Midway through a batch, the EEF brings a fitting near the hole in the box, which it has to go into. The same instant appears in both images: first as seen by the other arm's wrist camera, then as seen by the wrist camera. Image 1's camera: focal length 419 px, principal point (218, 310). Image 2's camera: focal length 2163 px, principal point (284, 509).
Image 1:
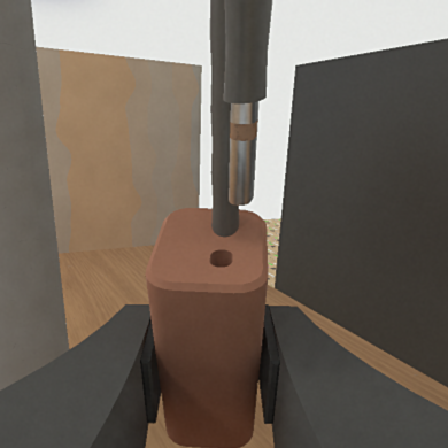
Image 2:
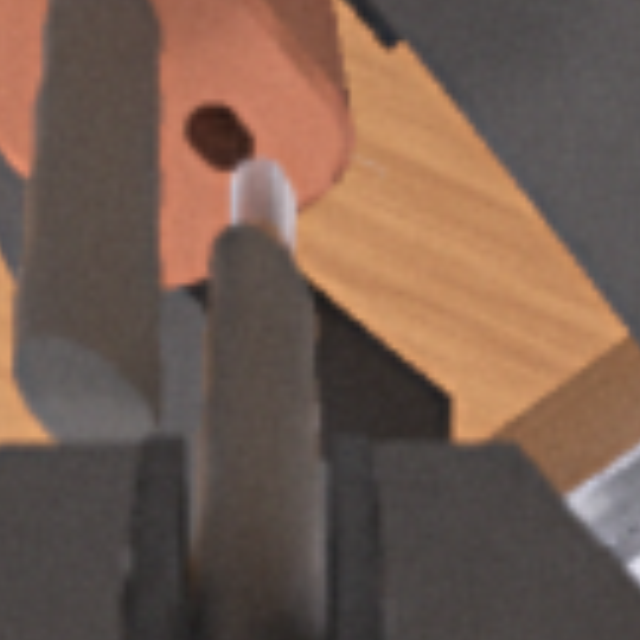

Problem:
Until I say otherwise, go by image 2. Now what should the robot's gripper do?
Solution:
Swing the fitting's tail end 2.4° right and 3.6° away from the camera, pivoting on its tip. Roll it 14.4° counterclockwise, as seen from its tail end. Move the fitting 2.6 mm left and 1.5 mm away from the camera. Then push it straight in.

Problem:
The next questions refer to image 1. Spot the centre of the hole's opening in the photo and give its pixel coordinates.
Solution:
(221, 258)

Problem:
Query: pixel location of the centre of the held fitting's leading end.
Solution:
(241, 199)

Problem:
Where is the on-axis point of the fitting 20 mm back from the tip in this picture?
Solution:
(247, 44)

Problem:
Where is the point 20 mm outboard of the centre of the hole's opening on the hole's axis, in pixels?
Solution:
(222, 135)

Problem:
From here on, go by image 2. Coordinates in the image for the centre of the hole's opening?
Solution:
(219, 137)

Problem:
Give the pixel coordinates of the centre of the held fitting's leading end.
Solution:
(264, 192)

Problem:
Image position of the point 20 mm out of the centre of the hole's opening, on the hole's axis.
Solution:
(227, 290)

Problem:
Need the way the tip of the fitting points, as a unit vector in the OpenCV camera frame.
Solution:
[0.00, -0.54, 0.84]

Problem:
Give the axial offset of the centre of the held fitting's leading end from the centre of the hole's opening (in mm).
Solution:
10.8 mm

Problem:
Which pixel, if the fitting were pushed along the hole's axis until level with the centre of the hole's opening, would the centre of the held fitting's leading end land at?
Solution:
(258, 115)

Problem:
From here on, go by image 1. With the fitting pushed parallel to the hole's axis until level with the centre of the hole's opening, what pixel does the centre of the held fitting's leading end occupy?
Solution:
(238, 259)
